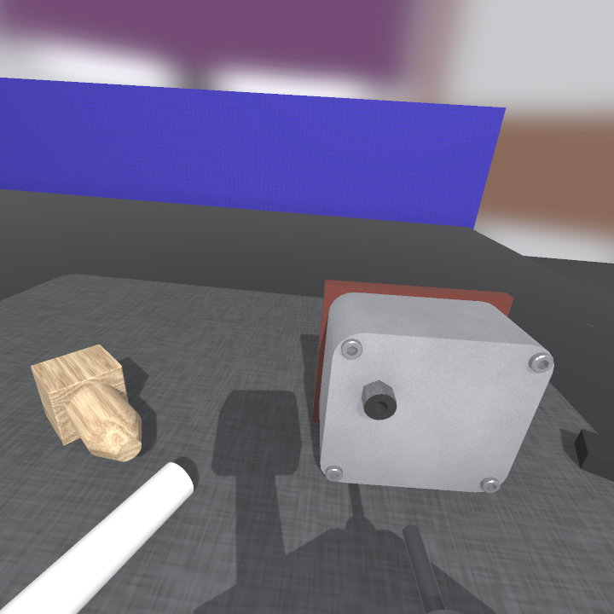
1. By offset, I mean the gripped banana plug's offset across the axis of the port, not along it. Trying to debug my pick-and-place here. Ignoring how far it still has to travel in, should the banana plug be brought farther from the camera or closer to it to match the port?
Closer
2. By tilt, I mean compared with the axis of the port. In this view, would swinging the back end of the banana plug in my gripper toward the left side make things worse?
No
